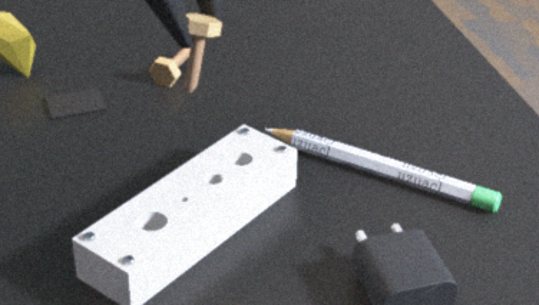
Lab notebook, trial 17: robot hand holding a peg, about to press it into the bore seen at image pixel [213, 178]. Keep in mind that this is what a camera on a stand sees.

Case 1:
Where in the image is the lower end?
[189, 91]
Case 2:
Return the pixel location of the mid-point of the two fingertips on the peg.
[201, 40]
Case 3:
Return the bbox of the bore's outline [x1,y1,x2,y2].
[205, 173, 222, 183]
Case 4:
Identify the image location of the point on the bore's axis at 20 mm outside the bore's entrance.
[213, 146]
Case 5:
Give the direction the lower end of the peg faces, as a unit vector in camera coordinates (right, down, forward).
[-0.21, 0.94, 0.29]
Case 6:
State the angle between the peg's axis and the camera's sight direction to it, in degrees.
74
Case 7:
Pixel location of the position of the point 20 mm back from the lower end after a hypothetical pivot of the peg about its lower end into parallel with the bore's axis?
[188, 55]
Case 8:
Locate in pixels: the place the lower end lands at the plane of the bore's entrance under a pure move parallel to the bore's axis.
[191, 165]
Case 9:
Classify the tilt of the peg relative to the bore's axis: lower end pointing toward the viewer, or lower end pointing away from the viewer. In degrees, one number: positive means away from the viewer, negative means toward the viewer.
-16
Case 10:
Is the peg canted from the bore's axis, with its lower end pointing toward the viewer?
yes
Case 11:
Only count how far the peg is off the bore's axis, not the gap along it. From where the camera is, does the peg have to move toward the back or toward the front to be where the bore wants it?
front
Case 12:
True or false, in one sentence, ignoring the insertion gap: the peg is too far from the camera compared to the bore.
True, it is too far from the camera.
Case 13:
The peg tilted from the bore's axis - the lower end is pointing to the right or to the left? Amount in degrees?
11° left
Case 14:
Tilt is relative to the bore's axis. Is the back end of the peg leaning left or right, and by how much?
Right, 11°
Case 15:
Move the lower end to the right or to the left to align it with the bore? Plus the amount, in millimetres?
10.7 mm right
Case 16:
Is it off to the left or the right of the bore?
left
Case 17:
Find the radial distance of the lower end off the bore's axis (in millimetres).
16.0
